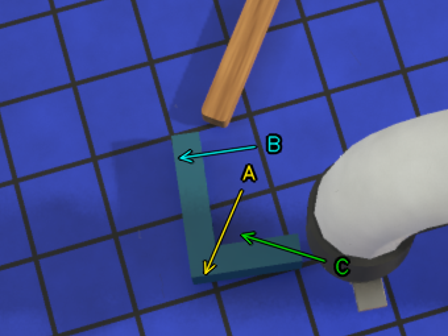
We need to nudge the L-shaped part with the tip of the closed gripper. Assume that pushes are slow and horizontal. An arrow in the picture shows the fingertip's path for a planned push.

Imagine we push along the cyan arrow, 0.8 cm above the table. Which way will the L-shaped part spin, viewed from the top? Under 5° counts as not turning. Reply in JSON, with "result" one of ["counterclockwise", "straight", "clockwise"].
{"result": "counterclockwise"}
